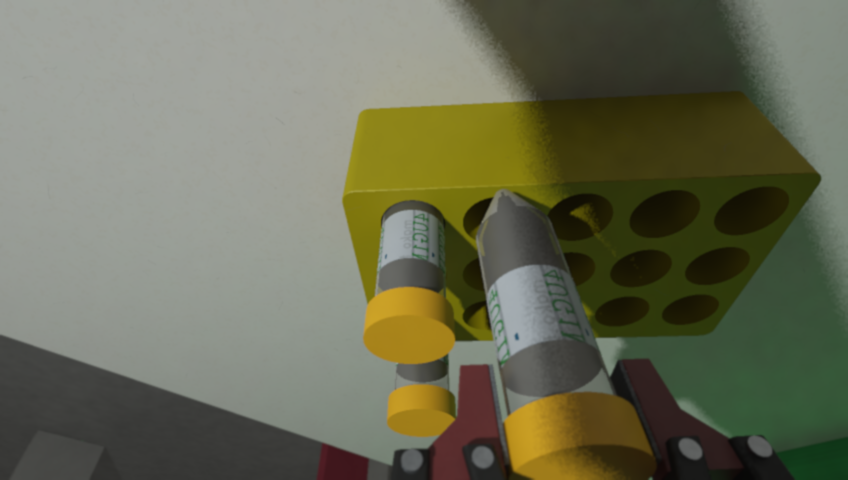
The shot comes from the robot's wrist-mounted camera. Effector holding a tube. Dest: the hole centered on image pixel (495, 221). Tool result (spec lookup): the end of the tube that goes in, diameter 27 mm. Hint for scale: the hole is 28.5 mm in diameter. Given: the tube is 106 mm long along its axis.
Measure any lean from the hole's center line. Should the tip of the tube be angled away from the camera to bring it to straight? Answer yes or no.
no

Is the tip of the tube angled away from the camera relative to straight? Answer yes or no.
yes

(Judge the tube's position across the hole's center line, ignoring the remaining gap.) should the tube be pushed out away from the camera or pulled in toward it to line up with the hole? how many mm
pushed out away from the camera, 19.9 mm

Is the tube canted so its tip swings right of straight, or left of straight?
Left

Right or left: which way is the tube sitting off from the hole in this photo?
right

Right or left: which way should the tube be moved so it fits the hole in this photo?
left
